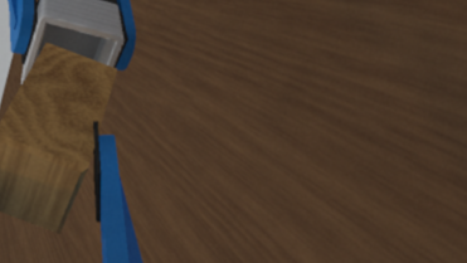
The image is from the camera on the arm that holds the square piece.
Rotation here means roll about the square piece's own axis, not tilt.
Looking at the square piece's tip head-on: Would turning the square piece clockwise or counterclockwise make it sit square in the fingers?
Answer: clockwise

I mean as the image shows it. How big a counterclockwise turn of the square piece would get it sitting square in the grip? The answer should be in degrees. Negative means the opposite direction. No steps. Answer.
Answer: +19.3

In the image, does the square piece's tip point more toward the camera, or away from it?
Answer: away
